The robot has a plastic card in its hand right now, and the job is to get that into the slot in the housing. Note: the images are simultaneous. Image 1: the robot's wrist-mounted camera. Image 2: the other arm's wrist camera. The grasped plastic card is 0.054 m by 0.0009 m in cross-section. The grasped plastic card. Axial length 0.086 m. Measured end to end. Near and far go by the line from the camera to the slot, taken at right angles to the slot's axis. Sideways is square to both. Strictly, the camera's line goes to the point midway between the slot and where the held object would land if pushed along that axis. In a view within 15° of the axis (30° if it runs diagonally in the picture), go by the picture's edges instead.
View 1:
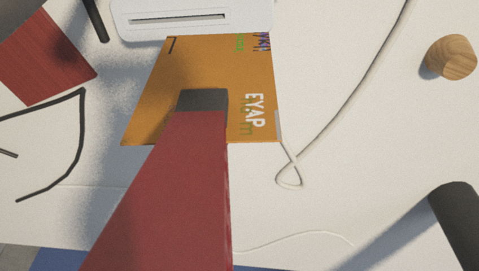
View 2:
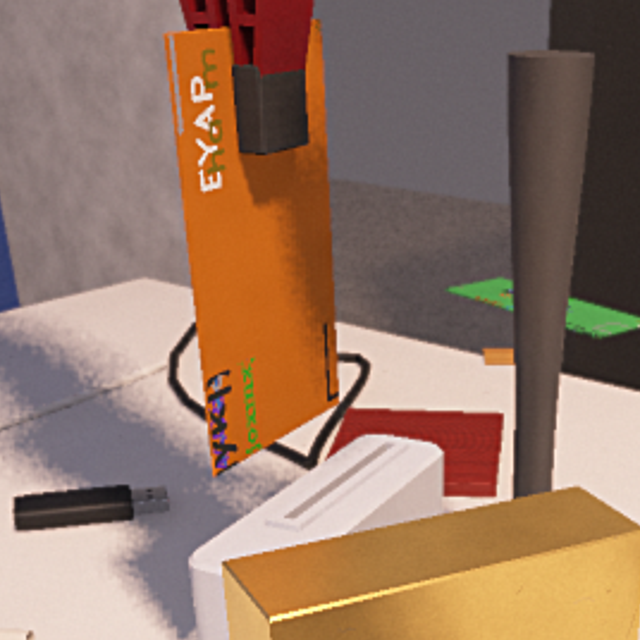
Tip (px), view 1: (217, 34)
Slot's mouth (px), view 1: (176, 19)
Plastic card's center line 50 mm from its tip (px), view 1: (209, 84)
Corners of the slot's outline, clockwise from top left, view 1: (127, 19), (224, 13), (225, 18), (129, 24)
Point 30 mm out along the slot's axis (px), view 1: (166, 42)
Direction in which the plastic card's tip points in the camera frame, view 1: [0.02, -0.65, 0.76]
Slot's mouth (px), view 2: (343, 478)
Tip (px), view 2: (281, 437)
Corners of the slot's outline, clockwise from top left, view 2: (282, 517), (386, 441), (396, 443), (294, 519)
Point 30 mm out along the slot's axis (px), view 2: (337, 365)
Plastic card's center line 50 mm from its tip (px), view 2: (263, 216)
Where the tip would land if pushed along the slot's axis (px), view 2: (286, 512)
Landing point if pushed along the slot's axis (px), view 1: (220, 20)
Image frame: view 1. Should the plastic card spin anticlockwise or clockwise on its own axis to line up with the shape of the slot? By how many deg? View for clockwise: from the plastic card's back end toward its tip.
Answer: Anticlockwise, 1°
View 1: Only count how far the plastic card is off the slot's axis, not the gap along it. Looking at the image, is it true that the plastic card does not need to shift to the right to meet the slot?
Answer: Yes
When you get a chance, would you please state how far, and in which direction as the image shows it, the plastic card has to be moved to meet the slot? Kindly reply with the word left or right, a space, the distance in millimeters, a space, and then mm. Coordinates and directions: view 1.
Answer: left 23.7 mm
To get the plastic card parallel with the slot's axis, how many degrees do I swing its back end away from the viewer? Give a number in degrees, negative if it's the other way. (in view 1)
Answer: 0
